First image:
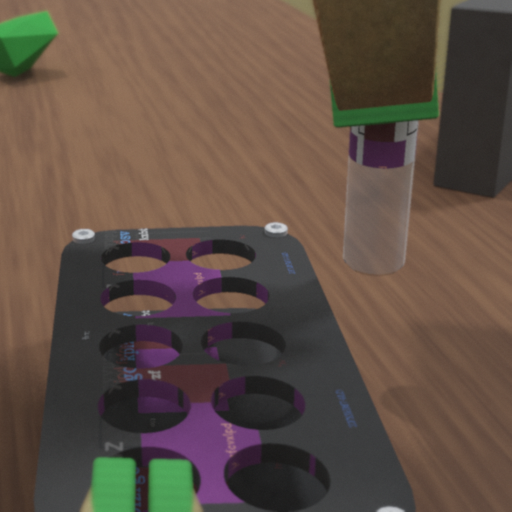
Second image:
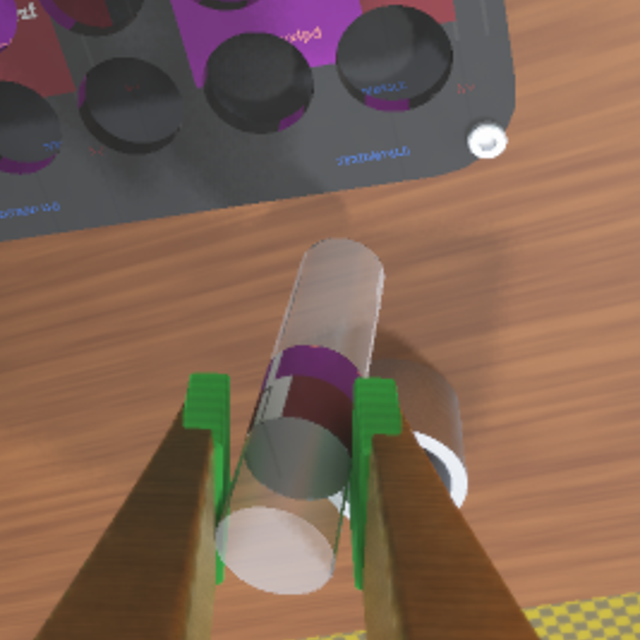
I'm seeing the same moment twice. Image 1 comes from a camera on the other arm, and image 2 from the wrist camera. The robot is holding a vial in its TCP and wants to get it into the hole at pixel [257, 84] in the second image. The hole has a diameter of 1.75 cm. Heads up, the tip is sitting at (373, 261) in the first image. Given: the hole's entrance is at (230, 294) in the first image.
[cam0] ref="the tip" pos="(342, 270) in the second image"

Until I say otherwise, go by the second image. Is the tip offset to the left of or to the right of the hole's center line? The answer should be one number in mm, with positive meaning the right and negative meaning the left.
17.8

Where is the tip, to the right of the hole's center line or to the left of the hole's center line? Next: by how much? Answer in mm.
17.8 mm right

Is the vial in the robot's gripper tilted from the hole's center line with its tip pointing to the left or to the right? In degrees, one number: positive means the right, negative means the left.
6.0

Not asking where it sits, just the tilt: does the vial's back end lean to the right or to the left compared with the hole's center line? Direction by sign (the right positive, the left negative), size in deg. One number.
-6.0

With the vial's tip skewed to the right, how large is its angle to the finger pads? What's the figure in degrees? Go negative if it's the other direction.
10.5

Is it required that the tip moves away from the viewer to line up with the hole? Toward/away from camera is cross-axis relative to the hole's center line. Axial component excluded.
no

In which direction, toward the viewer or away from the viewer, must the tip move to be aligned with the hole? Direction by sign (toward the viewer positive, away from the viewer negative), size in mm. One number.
29.6
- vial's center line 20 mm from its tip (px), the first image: (379, 185)
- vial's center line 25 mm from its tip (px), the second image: (318, 371)
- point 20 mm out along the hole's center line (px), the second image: (240, 144)
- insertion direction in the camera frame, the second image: [0.13, -0.45, 0.89]
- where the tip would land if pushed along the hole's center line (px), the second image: (343, 256)
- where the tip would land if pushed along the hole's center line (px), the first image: (372, 276)

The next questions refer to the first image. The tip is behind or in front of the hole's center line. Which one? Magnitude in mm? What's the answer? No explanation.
13.4 mm behind

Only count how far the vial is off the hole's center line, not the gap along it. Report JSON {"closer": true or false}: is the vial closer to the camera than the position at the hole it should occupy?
{"closer": false}

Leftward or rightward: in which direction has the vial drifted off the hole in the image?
Rightward

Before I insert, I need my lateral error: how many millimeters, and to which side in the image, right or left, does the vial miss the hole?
31.8 mm, right
